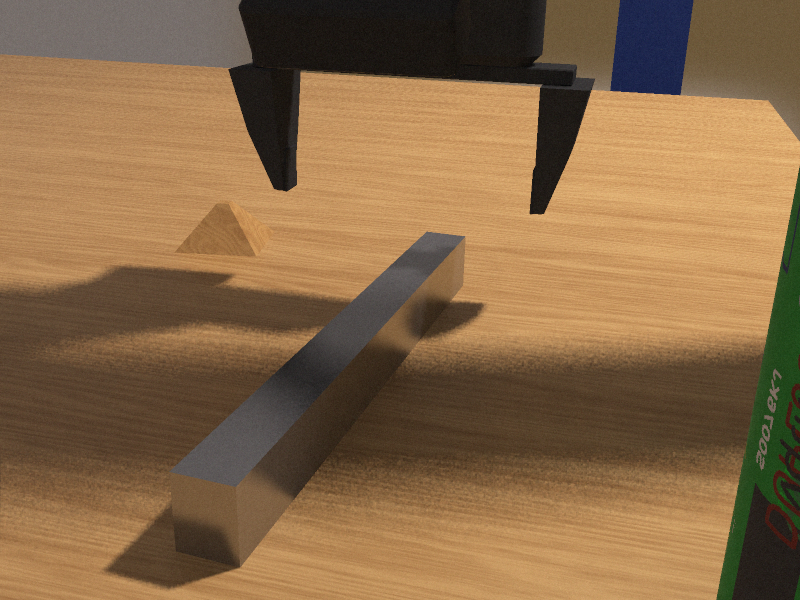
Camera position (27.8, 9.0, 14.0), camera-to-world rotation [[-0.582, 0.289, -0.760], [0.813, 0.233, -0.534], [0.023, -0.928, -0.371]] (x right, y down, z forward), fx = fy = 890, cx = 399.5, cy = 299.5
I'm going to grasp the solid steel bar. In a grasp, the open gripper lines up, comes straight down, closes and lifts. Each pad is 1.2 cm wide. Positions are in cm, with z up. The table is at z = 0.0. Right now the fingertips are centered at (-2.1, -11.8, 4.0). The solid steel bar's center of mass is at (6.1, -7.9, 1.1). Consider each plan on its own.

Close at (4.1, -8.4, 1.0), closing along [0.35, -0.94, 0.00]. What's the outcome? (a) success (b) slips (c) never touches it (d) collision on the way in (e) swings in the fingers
a

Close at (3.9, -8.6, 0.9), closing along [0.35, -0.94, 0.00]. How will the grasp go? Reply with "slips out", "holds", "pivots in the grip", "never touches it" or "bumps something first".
holds

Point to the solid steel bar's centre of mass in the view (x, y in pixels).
(360, 350)
